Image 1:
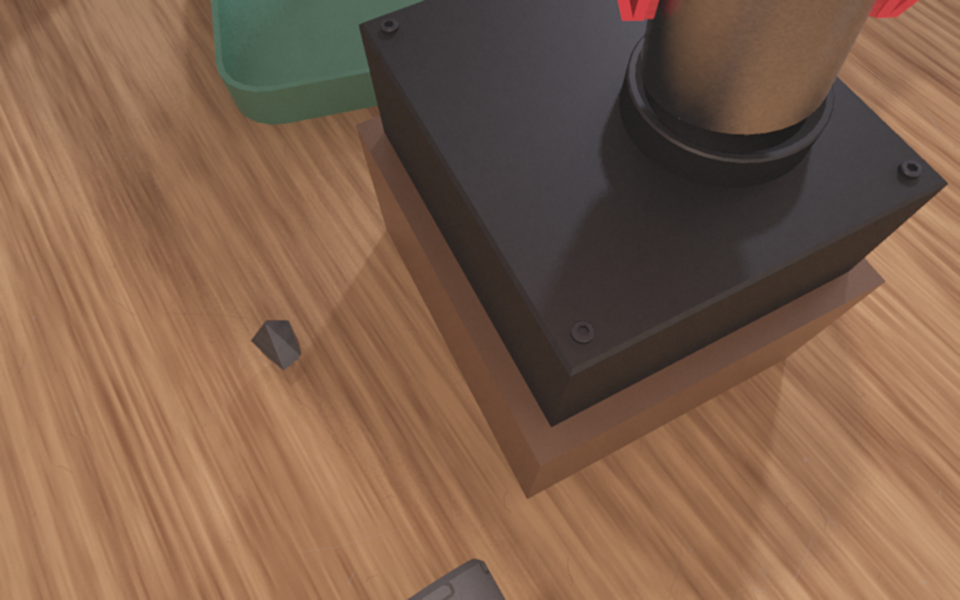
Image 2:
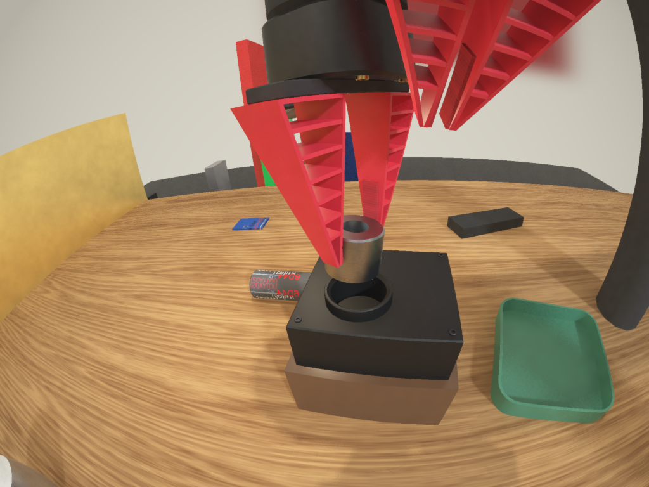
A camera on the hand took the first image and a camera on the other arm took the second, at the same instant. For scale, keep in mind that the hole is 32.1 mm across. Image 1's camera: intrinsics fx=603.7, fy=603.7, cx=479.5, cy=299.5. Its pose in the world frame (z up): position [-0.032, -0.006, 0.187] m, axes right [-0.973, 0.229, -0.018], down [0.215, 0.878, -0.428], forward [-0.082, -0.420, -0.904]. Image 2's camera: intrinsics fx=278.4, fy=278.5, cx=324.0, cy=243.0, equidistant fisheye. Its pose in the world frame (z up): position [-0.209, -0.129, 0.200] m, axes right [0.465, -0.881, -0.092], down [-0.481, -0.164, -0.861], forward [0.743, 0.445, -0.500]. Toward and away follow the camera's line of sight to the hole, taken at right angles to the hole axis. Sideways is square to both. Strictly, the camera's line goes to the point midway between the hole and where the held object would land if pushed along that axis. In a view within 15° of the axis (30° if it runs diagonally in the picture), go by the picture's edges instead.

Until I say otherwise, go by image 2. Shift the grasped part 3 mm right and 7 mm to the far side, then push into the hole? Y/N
No. That move goes the wrong way. Swing the grasped part's back end 6° left, pivoting on its lower end. Move the grasped part 3 mm right and 7 mm to the near side. Then push it straight in.
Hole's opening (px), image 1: [729, 79]
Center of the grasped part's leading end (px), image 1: [732, 67]
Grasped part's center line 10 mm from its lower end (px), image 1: [750, 15]
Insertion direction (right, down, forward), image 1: [0.02, 0.43, 0.90]
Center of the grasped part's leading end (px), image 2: [352, 266]
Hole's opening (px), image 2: [358, 287]
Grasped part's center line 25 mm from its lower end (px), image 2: [355, 226]
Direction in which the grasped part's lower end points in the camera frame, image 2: [-0.01, 0.87, 0.50]
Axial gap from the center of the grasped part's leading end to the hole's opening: 10 mm
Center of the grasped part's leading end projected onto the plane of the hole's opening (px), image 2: [353, 279]
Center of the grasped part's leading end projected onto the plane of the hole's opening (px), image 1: [714, 107]
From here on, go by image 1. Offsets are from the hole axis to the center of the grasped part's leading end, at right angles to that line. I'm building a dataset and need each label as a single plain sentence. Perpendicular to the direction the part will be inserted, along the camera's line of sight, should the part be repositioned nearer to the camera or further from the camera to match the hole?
It should be repositioned further from the camera.
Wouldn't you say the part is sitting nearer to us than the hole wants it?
Yes
